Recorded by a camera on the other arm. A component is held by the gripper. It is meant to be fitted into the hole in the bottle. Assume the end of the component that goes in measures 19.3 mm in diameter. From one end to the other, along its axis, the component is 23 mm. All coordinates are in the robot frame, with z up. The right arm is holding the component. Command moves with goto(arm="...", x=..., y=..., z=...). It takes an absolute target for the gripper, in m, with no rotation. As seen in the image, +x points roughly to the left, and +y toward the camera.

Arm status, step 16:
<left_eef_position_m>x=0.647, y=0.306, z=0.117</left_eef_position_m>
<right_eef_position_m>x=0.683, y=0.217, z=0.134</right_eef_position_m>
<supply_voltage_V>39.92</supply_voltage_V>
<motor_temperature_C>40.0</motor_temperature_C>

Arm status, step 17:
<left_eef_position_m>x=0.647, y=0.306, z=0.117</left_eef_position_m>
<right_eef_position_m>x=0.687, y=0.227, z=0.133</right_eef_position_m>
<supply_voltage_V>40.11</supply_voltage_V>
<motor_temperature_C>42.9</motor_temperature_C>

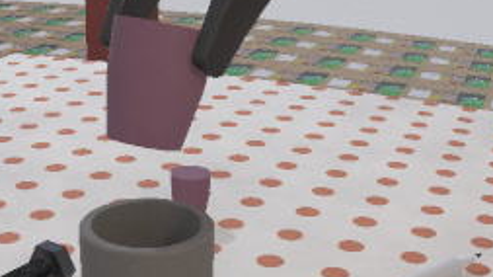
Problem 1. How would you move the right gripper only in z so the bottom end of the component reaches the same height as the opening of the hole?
goto(arm="right", x=0.687, y=0.227, z=0.124)
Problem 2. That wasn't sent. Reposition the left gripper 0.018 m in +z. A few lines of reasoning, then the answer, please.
Now at x=0.647, y=0.306, z=0.117
Move by x=0.000, y=0.000, z=0.018
x: 0.647 + 0.000 = 0.647
y: 0.306 + 0.000 = 0.306
z: 0.117 + 0.018 = 0.135
So: goto(arm="left", x=0.647, y=0.306, z=0.135)
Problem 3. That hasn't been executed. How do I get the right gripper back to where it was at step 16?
goto(arm="right", x=0.683, y=0.217, z=0.134)
